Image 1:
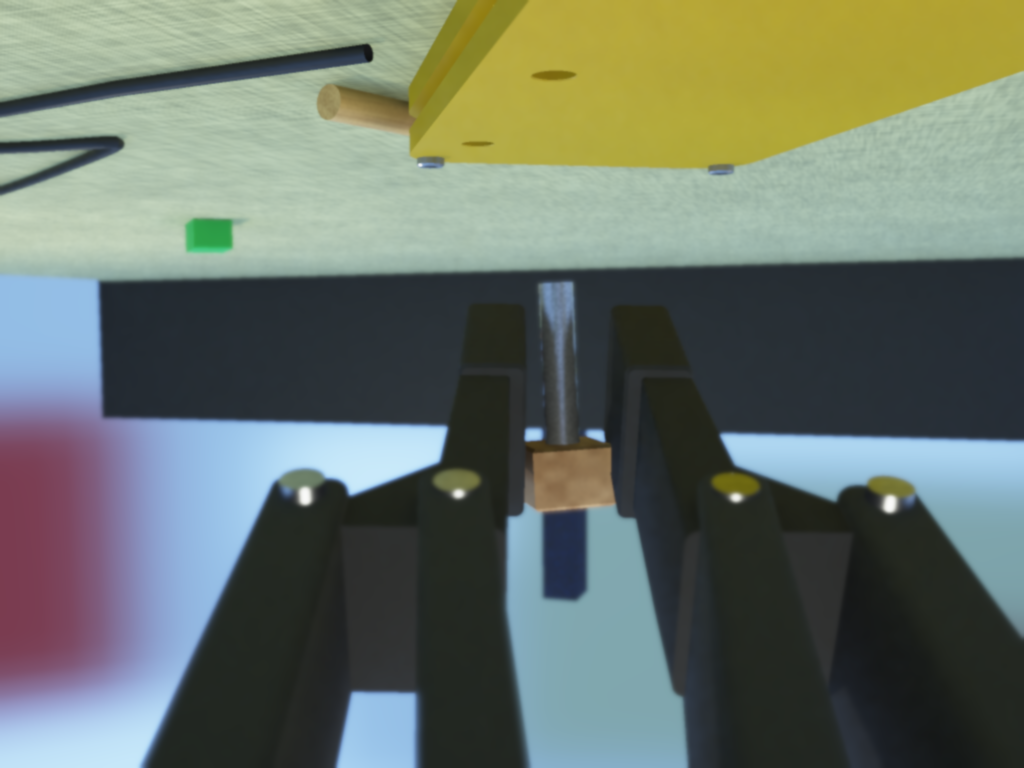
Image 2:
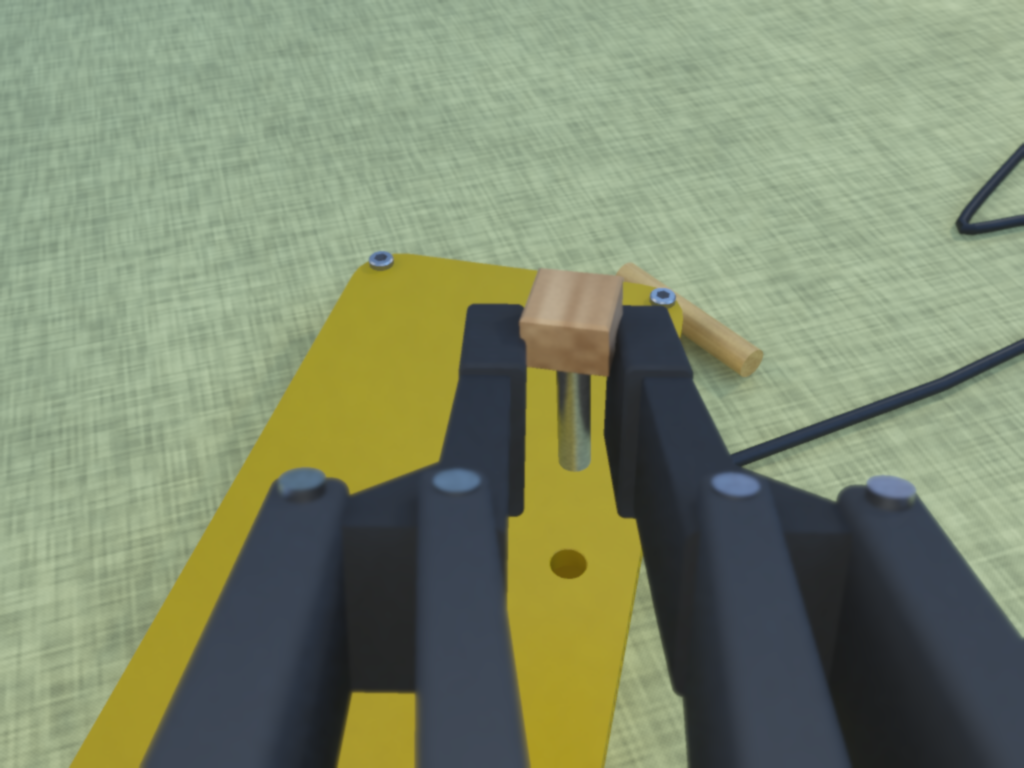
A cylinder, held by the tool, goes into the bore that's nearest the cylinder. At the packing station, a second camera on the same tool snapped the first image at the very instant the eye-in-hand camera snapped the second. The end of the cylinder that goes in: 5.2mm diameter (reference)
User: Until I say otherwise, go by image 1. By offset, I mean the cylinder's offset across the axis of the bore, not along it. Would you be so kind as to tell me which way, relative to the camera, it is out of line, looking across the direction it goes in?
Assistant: Toward the camera
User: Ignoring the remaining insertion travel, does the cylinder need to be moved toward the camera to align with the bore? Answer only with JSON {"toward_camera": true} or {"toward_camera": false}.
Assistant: {"toward_camera": false}
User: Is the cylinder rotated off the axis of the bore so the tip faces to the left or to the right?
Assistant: left
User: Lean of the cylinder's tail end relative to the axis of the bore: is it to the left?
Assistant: no
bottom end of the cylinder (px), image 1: [555, 283]
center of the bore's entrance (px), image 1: [554, 76]
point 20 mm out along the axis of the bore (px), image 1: [555, 210]
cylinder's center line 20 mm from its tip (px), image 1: [561, 416]
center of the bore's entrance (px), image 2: [568, 563]
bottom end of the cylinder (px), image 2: [574, 459]
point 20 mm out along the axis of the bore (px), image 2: [571, 490]
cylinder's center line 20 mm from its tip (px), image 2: [573, 366]
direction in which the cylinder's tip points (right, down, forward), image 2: [0.05, 0.74, 0.67]
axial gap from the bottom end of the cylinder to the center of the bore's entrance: 31.0 mm
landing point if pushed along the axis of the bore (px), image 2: [569, 577]
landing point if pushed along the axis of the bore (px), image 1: [554, 70]
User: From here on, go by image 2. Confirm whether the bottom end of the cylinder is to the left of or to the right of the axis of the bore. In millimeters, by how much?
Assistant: right, 0.3 mm
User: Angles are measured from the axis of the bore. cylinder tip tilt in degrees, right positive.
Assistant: 2
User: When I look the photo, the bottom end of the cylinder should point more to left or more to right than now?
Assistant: left
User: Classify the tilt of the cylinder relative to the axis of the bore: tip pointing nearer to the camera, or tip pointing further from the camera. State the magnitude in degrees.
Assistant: 0°
